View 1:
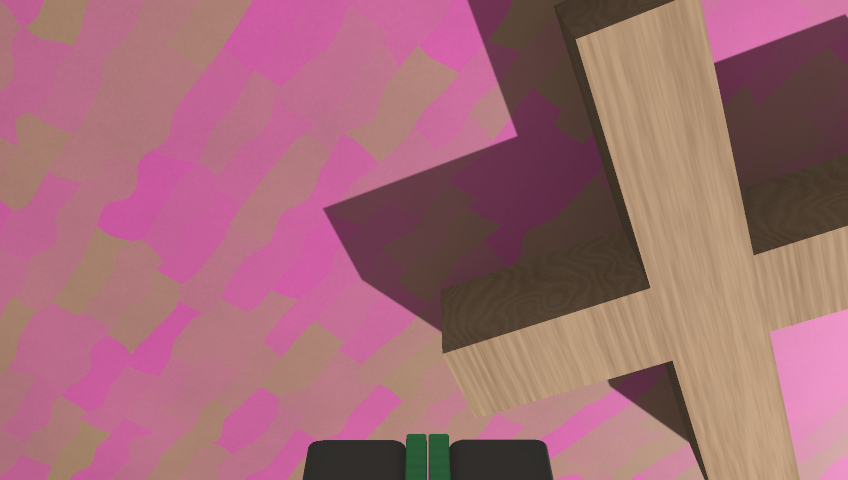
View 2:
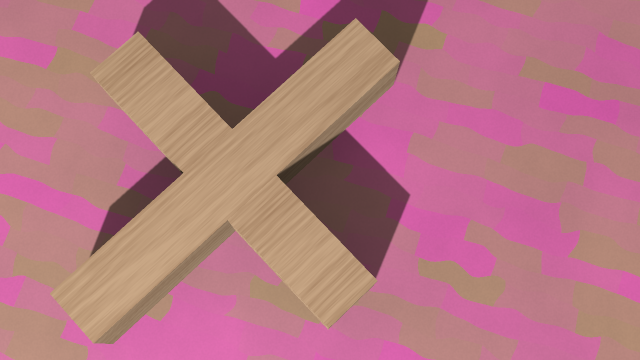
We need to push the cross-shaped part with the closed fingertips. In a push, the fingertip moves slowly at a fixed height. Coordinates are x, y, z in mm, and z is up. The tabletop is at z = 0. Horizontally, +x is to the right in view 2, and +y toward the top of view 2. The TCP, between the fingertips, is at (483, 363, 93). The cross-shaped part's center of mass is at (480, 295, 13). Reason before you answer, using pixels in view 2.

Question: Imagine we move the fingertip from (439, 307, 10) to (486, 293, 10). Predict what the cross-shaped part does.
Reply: Center of mass: (233, 181)
Path: (119, 150) to (251, 189)
The line of the push goes through the center of mass.
That leaves almost no lever to turn it.
Answer: It slides along with almost no turn.
